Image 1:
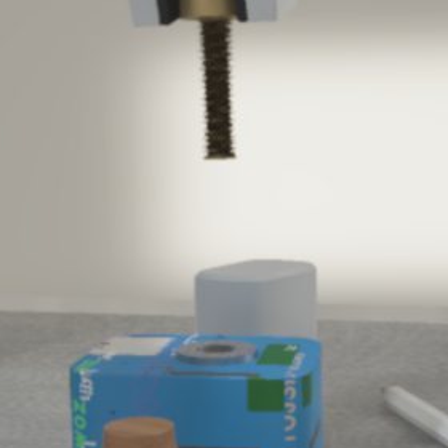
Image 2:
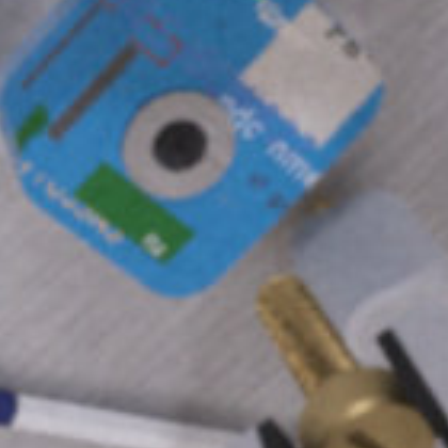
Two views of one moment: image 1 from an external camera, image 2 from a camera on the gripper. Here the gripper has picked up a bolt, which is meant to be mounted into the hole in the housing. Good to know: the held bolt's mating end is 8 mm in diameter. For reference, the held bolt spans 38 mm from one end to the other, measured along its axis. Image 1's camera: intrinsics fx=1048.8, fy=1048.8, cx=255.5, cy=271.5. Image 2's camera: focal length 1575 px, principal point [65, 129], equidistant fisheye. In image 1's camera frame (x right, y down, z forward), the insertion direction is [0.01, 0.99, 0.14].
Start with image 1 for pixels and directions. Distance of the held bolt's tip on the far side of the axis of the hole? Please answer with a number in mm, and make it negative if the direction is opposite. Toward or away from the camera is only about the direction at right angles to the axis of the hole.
5

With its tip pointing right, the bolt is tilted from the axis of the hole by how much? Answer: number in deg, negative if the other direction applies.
1
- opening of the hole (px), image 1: [216, 348]
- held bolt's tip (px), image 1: [219, 158]
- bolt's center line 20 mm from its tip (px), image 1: [216, 67]
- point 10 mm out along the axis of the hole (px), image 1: [215, 304]
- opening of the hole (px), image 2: [180, 145]
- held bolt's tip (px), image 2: [281, 299]
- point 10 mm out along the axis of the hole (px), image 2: [197, 173]
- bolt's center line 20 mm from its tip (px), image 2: [329, 375]
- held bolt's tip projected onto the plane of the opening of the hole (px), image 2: [199, 166]
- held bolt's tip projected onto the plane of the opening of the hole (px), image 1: [223, 344]

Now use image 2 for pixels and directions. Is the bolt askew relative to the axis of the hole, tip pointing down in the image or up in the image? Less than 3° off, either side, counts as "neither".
neither

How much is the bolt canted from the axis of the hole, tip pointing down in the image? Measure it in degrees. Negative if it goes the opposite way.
2

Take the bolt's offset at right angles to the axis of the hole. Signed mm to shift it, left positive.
3 mm

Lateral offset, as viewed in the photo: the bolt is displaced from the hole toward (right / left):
Right
